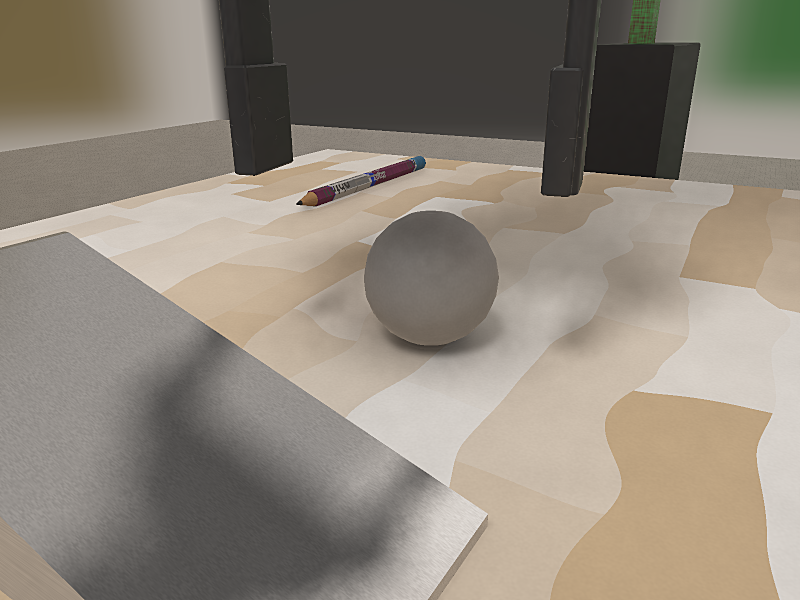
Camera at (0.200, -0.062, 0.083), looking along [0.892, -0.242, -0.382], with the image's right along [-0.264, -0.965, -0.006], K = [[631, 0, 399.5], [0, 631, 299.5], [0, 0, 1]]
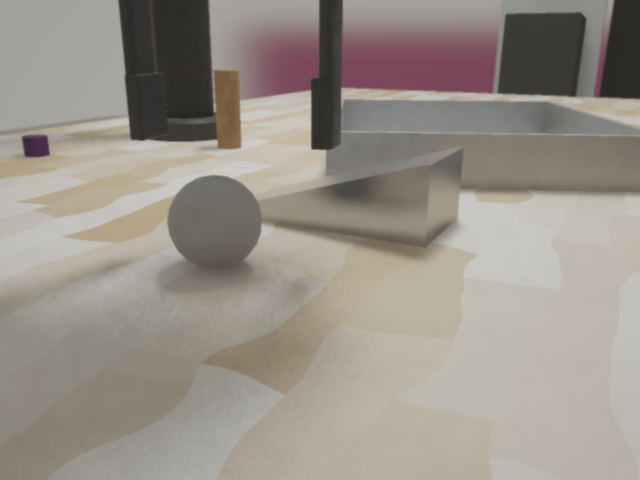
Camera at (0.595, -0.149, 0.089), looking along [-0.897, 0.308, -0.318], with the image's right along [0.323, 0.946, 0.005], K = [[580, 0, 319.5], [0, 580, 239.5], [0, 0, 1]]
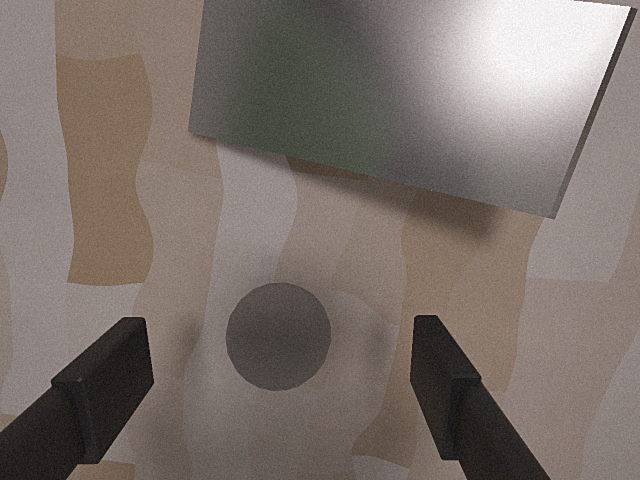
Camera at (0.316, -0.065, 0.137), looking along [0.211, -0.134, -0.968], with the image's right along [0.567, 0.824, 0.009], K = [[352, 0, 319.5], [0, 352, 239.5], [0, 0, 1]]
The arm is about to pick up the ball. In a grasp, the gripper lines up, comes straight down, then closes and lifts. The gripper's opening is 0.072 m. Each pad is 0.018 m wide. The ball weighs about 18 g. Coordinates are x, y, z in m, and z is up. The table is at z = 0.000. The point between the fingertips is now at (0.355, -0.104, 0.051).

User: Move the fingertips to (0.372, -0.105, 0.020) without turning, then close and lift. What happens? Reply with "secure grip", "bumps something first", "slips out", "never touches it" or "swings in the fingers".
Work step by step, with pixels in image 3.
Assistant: Open fingertips: (218, 340) and (412, 338)
Their height above the table: 0.020 m
Way in: clear.
The fingers overlap it by 0.018 m from their tips.
Width at the pads: 0.037 m
Once gripped, the pads press on it about 10° from head-on.
Weight: about 18 g
Center of mass: (279, 334), 0.001 m horizontally from the middle of where it's gripped
The pads can hold that.
Answer: secure grip
